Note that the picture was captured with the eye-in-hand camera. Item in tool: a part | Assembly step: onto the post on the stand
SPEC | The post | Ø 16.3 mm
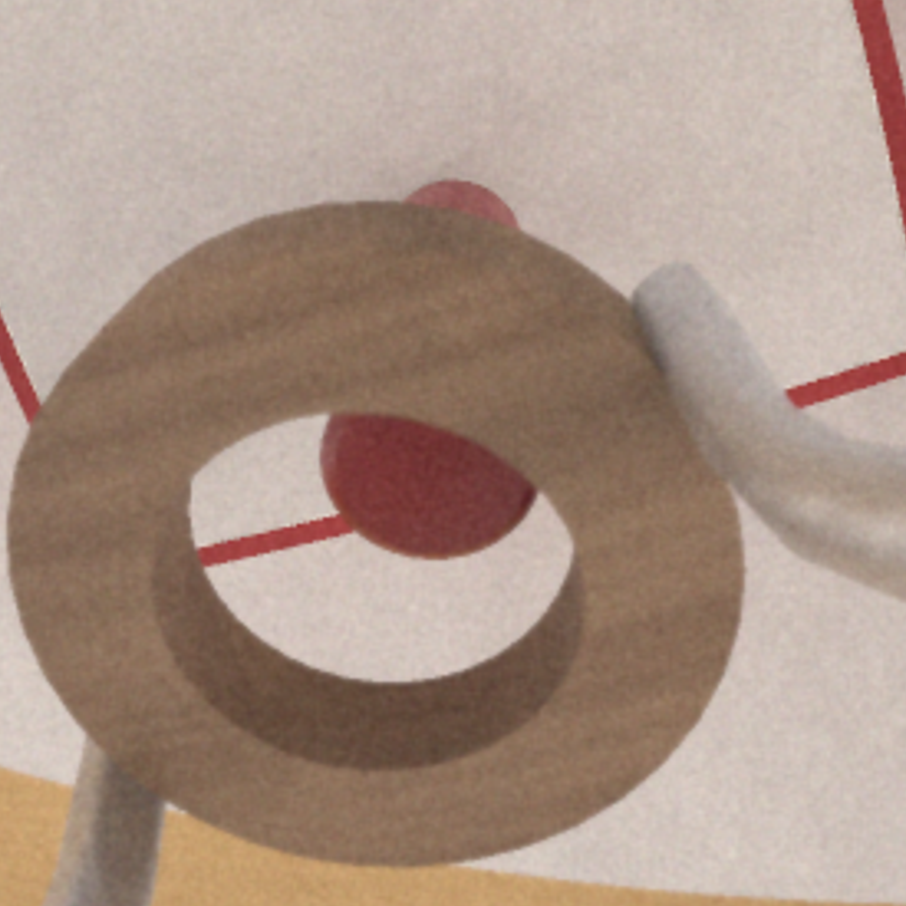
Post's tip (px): (430, 472)
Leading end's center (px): (380, 528)
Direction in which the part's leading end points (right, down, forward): [0.12, -0.30, 0.95]
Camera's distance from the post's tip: 8.3 cm
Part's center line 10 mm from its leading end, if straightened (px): (366, 606)
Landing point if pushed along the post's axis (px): (382, 517)
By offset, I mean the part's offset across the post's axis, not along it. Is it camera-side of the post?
No.
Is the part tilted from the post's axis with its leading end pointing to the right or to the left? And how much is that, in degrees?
0°
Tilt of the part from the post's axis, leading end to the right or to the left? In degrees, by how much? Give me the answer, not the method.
0°
